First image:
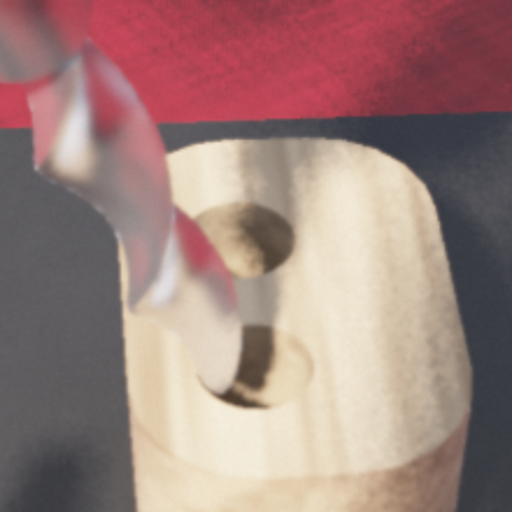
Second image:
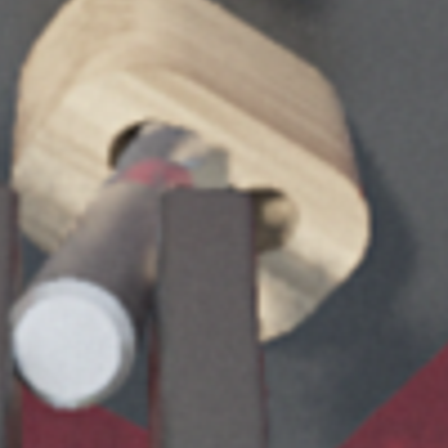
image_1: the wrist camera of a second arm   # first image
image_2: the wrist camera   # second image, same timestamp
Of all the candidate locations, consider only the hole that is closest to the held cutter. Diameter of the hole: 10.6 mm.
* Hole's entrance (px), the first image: (255, 366)
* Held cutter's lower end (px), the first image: (212, 349)
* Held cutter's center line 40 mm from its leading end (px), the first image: (70, 102)
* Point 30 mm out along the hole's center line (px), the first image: (256, 87)
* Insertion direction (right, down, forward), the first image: [-0.06, 0.60, 0.79]
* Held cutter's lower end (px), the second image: (174, 145)
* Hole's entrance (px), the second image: (149, 156)
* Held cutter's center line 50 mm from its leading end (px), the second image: (129, 230)
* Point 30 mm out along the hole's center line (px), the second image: (155, 304)
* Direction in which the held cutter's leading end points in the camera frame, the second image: [0.15, -0.24, 0.96]
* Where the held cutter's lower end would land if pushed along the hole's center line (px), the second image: (173, 138)
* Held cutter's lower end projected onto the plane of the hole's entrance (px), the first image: (212, 361)
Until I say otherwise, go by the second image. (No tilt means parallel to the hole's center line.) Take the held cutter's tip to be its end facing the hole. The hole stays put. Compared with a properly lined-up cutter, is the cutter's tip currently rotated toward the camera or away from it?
The tip is rotated 23° away from the camera.
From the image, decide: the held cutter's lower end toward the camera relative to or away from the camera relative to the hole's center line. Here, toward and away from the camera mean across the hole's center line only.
Toward
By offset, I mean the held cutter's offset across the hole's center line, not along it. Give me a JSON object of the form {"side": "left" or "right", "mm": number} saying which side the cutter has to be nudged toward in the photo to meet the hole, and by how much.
{"side": "left", "mm": 3.0}
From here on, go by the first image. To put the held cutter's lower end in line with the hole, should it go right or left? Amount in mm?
Right, 3.8 mm
